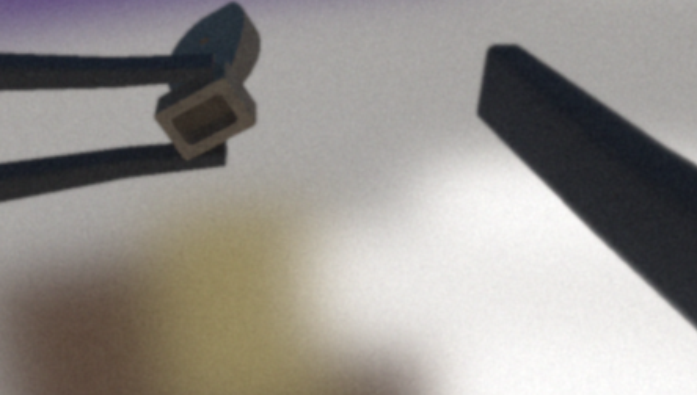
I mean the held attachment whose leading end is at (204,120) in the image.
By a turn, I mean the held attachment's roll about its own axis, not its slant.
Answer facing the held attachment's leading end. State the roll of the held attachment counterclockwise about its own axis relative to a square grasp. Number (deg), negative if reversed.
25
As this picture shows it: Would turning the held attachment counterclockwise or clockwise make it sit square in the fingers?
clockwise
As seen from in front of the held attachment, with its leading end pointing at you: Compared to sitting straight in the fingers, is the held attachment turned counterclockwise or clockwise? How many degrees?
25 deg counterclockwise
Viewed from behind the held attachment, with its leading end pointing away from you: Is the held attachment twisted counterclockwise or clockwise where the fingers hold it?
clockwise
